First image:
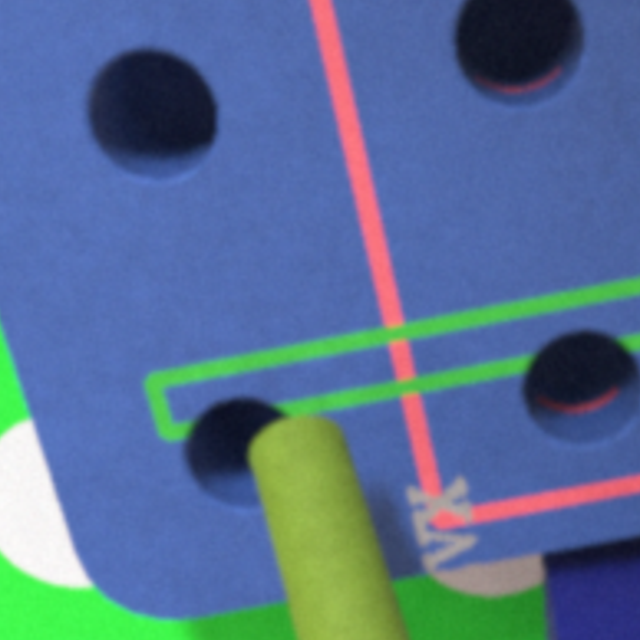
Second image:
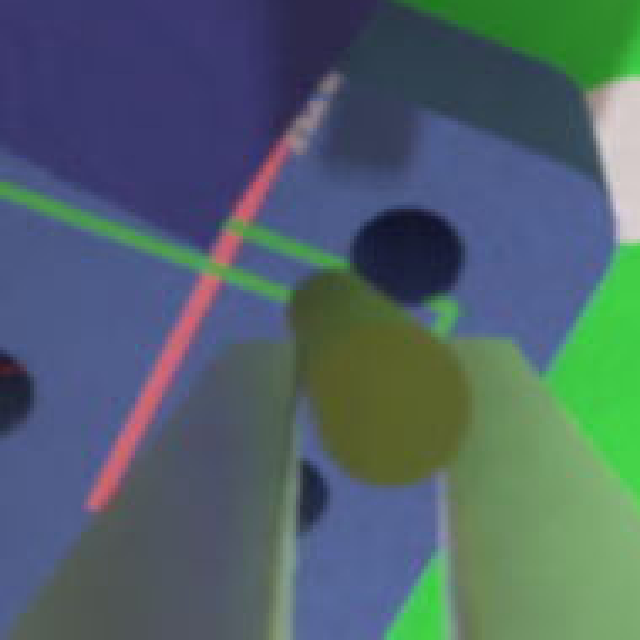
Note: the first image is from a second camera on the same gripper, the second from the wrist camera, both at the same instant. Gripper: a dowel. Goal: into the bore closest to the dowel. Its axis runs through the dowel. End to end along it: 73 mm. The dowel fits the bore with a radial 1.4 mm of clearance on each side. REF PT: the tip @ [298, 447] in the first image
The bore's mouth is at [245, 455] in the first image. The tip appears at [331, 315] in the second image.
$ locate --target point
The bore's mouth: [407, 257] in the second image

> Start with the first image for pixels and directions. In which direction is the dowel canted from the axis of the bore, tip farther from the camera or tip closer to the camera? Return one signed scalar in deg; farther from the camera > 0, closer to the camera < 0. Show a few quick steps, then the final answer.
Tip at [298, 447]
20 mm back along its center line: [347, 617]
If it were straight, that would be at [277, 533]
The difference has a component of 80.8 px farther from the camera
At about 10.48 px/mm, that's 80.8 / 10.48 = 7.7 mm
Its tail end leans asin(7.7 / 20) = 23° that way, so its tip points closer to the camera
=> -23

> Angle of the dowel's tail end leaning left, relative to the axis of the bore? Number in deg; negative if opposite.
-24

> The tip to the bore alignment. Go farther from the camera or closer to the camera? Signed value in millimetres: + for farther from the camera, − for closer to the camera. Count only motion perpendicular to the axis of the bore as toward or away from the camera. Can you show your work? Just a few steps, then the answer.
The first image: tip at [298, 447], bore at [245, 455]
The second image: tip at [331, 315], bore at [407, 257]
Let g be the gap along the axis, d the offset away from the first image's camera, and s the offset to the right in the first image
s ≈ 4.8 mm
In the first image it looks -2.2 mm out along the axis: 0.38 g + 0.92 d - 0.04 s = -2.2
In the second image it looks 5.4 mm out along the axis: 0.58 g - 0.46 d - 0.67 s = 5.4
Solving: g = 9.9 mm, d = -6.3 mm
=> 6.3

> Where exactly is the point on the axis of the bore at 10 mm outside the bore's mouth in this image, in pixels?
[233, 493]

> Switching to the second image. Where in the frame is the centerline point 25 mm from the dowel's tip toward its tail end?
[345, 336]

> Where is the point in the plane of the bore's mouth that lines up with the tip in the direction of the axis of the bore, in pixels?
[333, 257]

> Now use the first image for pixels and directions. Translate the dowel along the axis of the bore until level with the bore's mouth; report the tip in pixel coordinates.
[306, 413]
